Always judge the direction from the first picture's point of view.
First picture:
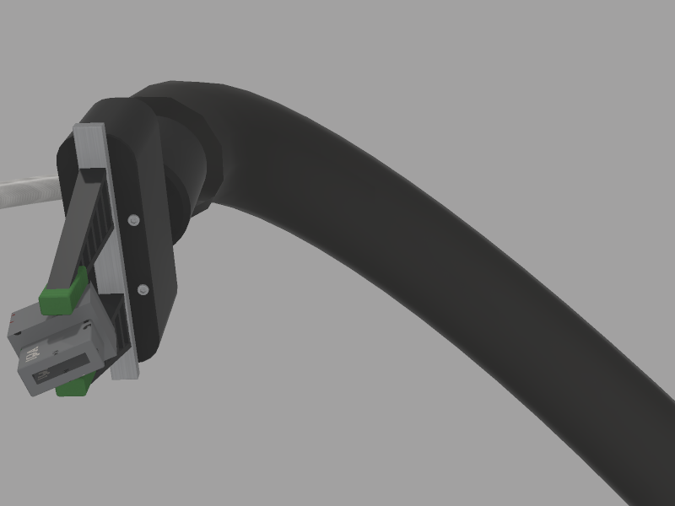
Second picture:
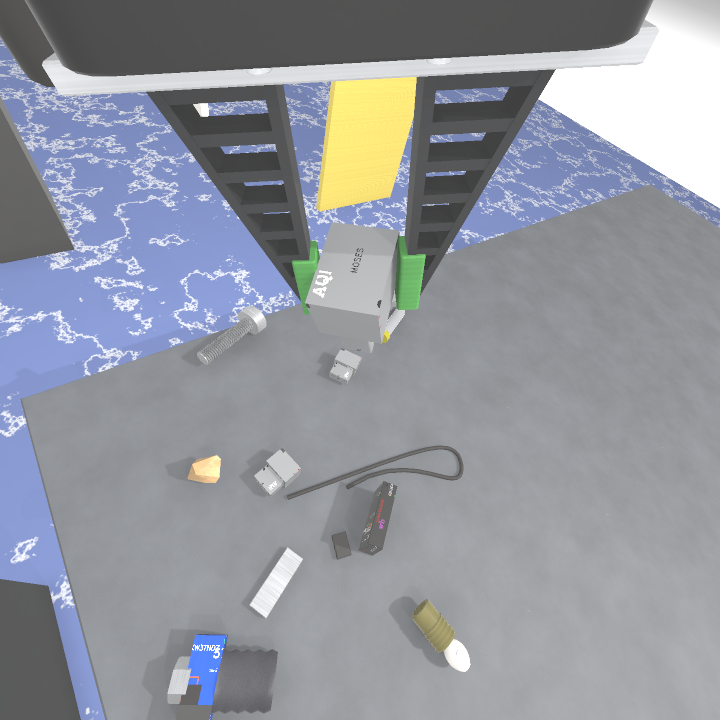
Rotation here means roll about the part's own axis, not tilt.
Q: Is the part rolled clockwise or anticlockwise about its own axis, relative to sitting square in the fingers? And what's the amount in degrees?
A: anticlockwise, 16°

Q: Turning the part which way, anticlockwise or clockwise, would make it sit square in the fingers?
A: clockwise

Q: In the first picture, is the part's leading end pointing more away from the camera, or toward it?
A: toward

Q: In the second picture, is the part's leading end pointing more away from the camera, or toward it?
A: away
